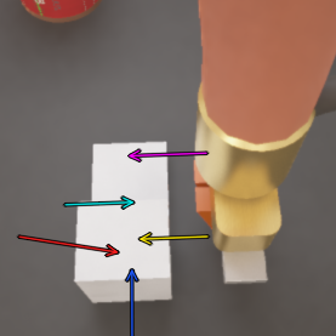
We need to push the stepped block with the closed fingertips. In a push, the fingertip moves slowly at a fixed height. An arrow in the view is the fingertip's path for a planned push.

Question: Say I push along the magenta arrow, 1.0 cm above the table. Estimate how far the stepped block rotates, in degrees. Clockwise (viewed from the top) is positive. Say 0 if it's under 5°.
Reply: -25
